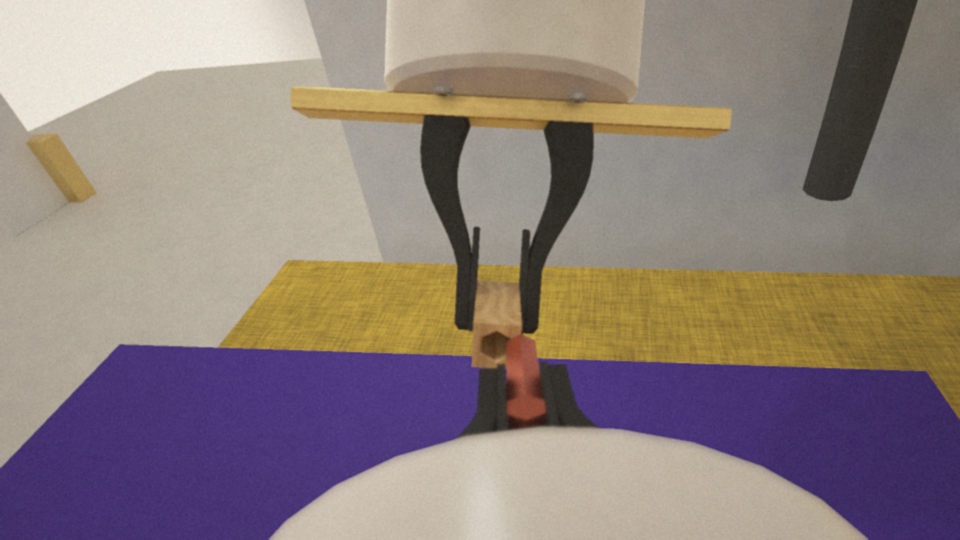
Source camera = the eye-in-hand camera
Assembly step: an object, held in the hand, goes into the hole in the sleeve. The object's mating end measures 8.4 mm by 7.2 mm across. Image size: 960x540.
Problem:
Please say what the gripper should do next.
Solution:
Tilt the object's rear end 7° further from the camera, pivoting on its leading end. Twist it 7° clockwise, as seen from its rear end. Move the object 6.4 mm to the left. Then slide it straight in.
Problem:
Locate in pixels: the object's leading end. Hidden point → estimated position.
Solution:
(521, 347)
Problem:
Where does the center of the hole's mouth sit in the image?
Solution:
(496, 346)
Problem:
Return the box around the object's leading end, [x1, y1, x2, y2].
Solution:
[508, 335, 533, 359]
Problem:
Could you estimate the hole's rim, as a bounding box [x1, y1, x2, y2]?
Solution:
[480, 332, 511, 360]
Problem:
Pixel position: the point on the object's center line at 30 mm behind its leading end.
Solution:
(526, 417)
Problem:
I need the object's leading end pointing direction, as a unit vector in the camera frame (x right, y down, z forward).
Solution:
[0.04, -0.31, 0.95]
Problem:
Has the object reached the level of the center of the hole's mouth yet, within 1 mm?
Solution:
Yes
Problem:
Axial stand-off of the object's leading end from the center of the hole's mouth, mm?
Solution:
0.6 mm
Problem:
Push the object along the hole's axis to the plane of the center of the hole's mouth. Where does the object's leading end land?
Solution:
(521, 346)
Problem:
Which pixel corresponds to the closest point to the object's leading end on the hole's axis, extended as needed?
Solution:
(496, 348)
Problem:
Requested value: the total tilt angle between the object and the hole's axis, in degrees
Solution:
7°
